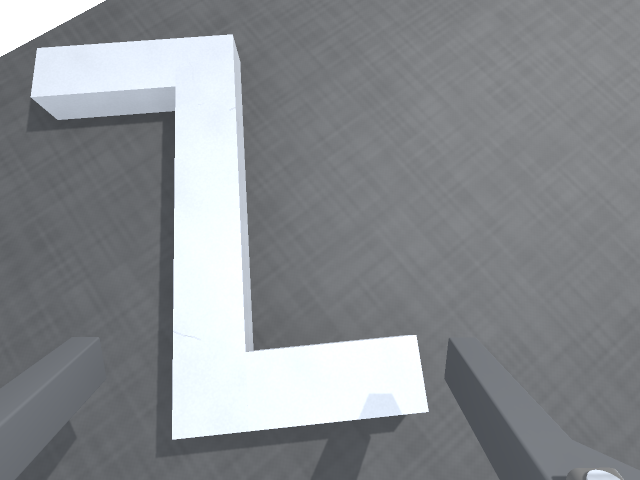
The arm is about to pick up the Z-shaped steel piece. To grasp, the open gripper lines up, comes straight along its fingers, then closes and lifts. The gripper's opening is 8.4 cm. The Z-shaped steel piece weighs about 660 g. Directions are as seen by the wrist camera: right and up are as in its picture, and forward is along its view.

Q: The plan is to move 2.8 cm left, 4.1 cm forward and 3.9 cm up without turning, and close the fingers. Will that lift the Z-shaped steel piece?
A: Yes.

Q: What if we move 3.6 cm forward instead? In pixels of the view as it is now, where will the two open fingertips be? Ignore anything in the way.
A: [166, 324] and [409, 324]

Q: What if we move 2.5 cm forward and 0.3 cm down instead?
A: [151, 340] and [418, 340]

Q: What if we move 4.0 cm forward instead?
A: [171, 321] and [406, 321]
